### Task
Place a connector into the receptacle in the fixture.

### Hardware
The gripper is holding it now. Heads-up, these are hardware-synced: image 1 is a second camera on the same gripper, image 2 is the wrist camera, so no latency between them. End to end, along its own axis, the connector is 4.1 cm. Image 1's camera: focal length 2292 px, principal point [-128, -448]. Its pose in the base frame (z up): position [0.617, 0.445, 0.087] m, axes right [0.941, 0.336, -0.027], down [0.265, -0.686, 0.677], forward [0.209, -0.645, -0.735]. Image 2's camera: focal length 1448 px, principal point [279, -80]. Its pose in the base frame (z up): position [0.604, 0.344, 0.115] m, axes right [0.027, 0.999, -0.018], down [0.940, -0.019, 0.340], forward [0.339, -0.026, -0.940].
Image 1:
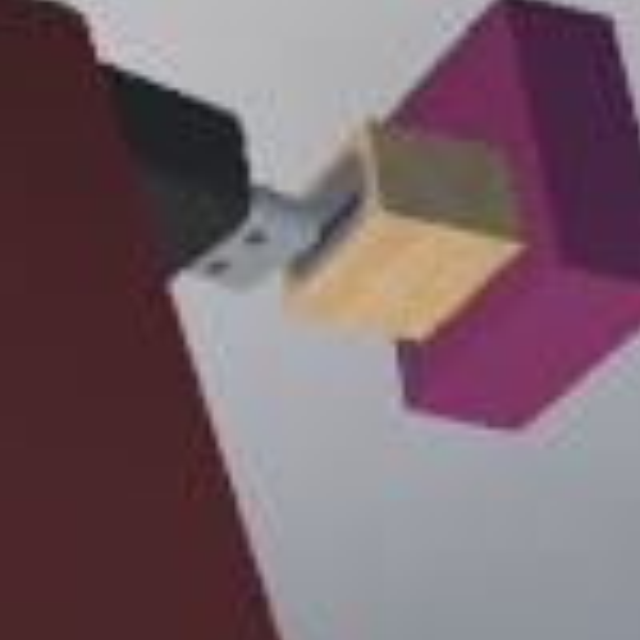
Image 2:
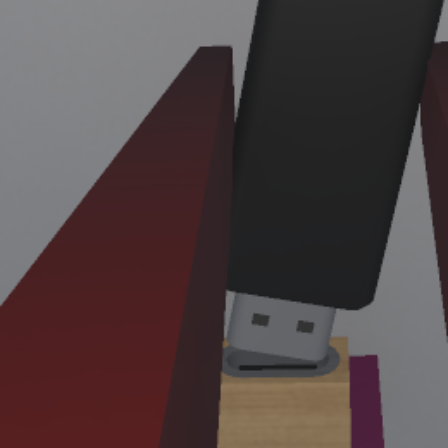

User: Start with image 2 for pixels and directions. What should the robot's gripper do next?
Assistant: Swing the connector's tail end 12° left, pivoting on its tip. Shift the connector 3.0 mm away from the camera. Then push it straight in.
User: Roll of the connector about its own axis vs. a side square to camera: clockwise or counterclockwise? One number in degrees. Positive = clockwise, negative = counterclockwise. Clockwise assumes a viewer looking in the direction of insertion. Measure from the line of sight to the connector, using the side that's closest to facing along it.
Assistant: -6
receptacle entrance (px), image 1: [326, 216]
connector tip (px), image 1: [280, 250]
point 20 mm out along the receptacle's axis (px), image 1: [13, 145]
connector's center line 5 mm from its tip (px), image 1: [210, 224]
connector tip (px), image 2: [276, 347]
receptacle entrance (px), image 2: [277, 359]
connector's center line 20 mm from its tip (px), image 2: [321, 134]
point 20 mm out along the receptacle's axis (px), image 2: [271, 149]
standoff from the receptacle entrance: 3.4 mm
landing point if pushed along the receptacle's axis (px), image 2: [277, 382]
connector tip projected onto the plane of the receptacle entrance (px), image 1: [332, 261]
